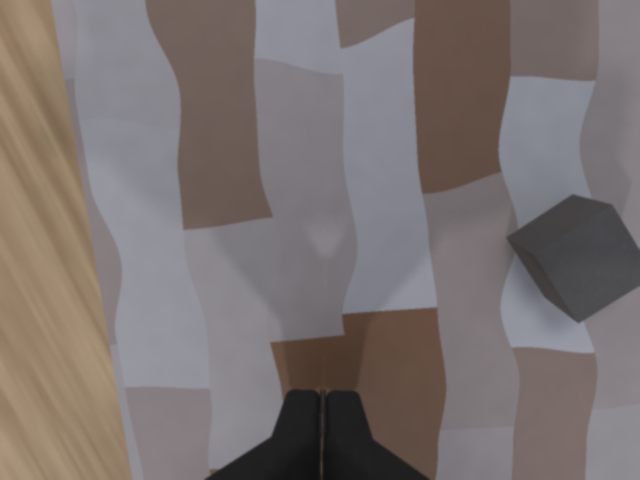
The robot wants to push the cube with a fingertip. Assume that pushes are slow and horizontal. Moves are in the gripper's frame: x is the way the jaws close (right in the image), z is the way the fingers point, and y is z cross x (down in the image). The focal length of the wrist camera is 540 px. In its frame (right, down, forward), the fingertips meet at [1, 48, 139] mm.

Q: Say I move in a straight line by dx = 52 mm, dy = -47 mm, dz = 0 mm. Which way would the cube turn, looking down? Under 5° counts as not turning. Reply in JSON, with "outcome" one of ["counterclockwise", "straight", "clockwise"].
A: {"outcome": "clockwise"}

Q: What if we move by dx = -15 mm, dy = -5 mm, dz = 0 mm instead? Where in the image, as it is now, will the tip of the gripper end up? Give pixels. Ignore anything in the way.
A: [263, 406]
